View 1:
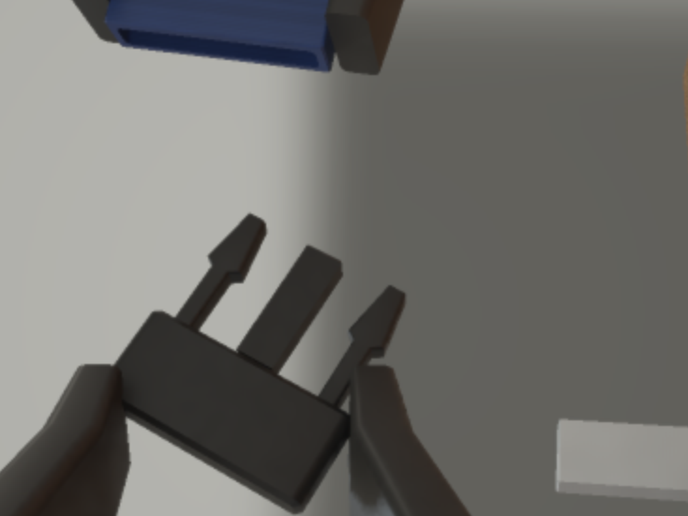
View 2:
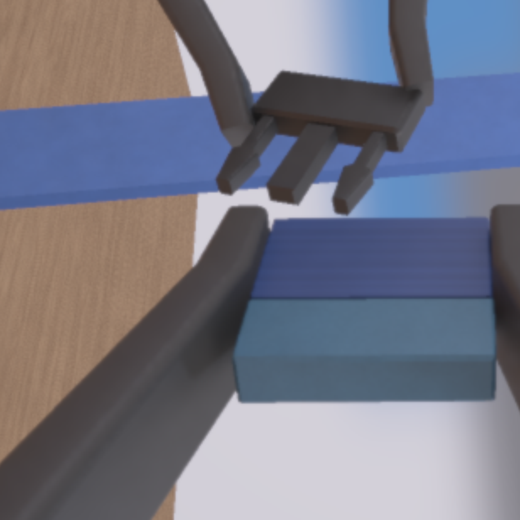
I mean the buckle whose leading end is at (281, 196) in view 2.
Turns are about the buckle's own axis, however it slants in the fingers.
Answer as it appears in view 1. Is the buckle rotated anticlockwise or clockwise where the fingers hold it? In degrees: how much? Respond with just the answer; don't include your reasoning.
4° anticlockwise

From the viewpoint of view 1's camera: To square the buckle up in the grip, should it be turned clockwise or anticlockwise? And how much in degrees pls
4° clockwise

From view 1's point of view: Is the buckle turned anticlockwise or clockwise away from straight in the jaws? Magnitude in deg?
4° anticlockwise
